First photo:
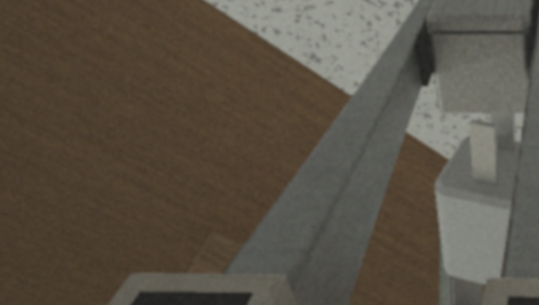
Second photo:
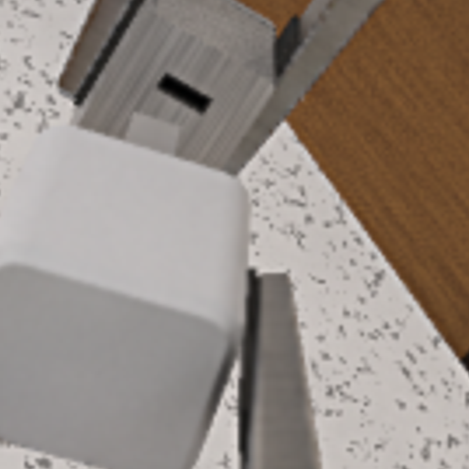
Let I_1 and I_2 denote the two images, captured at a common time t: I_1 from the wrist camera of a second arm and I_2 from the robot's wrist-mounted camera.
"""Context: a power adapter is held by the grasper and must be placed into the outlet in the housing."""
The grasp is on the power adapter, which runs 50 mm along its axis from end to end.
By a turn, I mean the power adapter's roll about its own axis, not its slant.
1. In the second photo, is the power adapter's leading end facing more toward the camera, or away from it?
away

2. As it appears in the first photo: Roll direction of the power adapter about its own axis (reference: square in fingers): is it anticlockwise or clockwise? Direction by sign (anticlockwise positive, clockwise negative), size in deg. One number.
20

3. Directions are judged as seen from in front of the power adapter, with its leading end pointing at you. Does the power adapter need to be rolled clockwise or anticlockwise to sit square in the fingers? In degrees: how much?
20° clockwise
